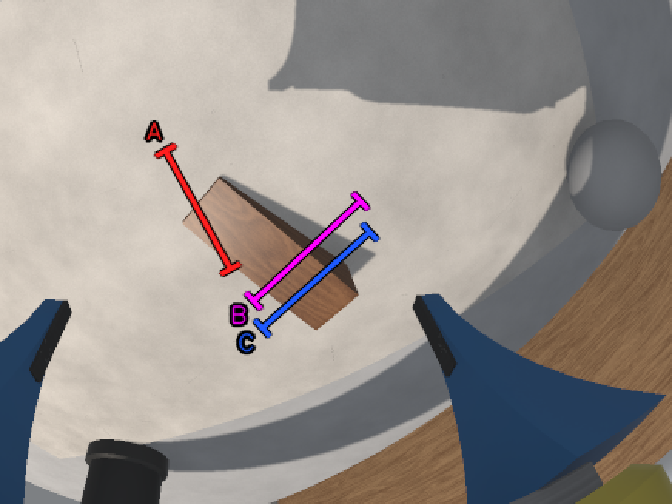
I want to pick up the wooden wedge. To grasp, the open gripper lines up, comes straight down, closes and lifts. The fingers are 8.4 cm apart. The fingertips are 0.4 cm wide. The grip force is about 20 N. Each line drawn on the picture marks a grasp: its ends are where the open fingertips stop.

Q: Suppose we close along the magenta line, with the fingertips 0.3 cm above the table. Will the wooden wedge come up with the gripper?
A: Yes
